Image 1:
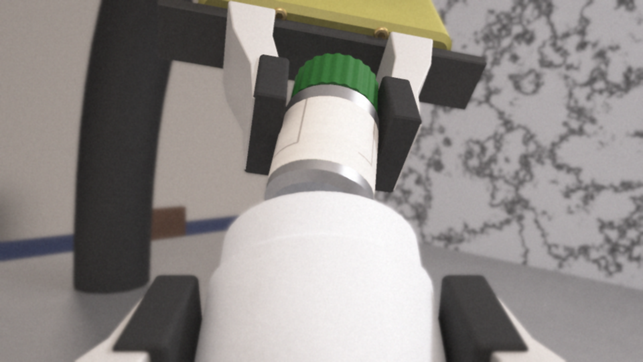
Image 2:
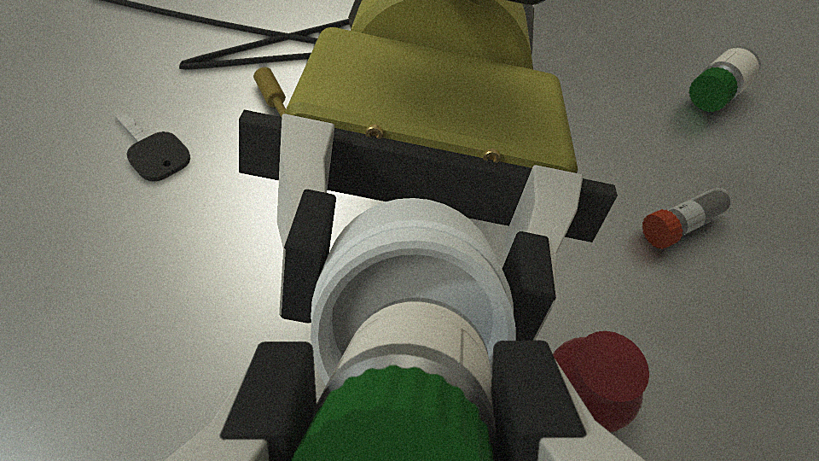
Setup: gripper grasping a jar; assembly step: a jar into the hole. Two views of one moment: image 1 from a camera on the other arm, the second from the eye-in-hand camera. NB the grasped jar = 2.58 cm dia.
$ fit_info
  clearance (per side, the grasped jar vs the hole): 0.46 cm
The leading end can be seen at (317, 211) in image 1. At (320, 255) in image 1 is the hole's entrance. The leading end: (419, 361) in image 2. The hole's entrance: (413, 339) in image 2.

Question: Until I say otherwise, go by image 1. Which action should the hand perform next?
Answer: Swing the jar's rear end 7 deg to the left and 4 deg further from the camera, pivoting on its leading end. Then push it straight in.
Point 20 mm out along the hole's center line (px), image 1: (320, 187)
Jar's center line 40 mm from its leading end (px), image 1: (334, 97)
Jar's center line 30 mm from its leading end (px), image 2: (401, 444)
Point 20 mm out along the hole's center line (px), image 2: (415, 388)
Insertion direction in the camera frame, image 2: [-0.01, -0.25, 0.97]
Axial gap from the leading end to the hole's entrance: 11.4 mm
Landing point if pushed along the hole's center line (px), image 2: (417, 336)
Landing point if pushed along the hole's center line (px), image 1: (316, 253)
